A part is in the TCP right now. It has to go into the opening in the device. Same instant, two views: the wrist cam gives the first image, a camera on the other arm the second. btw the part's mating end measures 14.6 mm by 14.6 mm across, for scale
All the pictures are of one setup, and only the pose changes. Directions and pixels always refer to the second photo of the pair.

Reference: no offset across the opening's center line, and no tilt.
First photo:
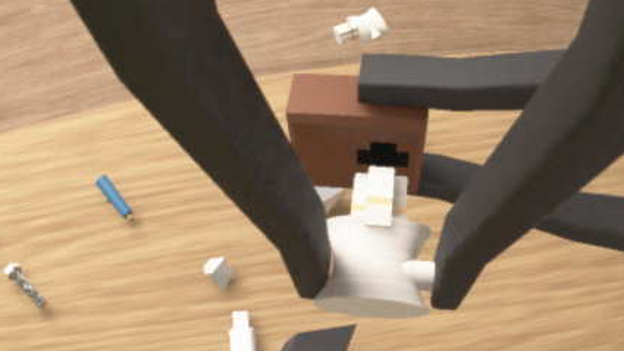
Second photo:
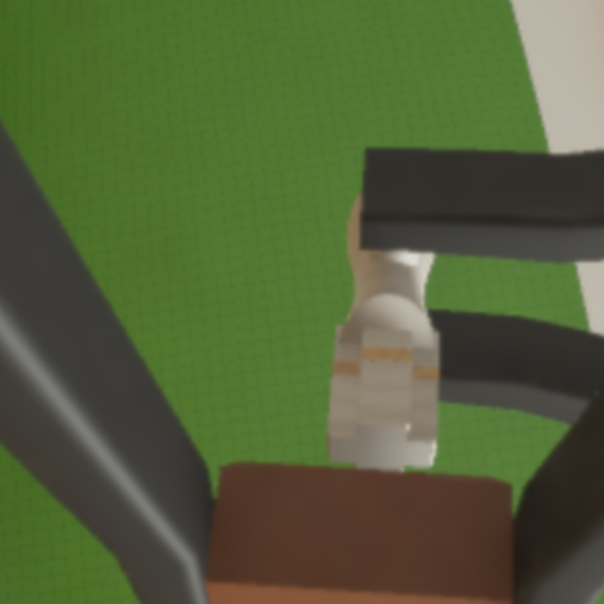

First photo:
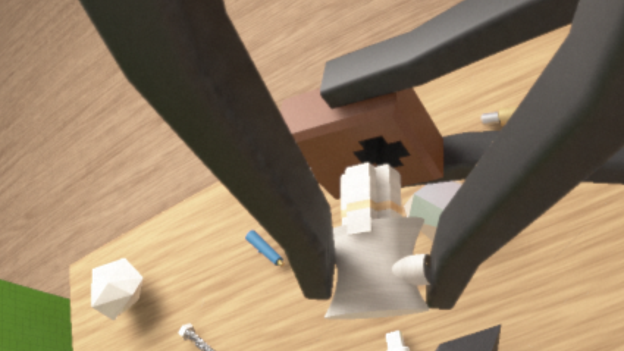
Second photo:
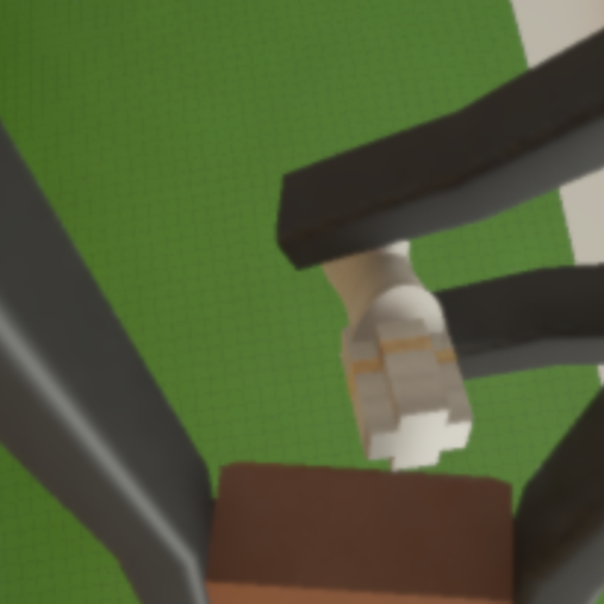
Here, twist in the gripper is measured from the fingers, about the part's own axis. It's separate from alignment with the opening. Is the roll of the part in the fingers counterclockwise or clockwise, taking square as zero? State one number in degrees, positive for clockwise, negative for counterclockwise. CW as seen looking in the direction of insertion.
-28
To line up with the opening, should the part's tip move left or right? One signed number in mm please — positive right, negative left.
-5.2
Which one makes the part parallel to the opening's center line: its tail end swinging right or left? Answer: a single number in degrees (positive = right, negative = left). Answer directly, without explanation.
+15
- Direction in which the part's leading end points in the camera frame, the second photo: [0.18, 0.89, -0.41]
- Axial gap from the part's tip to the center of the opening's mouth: 10.5 mm

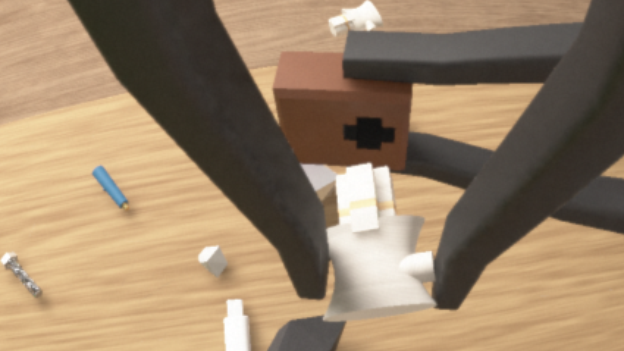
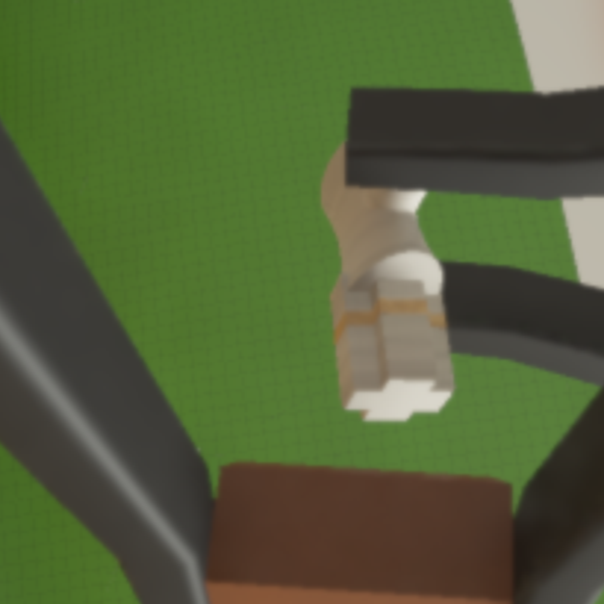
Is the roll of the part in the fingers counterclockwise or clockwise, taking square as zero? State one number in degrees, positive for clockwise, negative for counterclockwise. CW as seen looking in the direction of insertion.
-12
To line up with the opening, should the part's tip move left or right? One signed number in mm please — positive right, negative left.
-2.1
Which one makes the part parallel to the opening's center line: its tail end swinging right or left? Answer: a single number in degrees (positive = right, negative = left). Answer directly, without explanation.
+9
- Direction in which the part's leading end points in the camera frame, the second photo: [0.09, 0.97, -0.24]
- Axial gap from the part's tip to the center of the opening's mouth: 16.7 mm
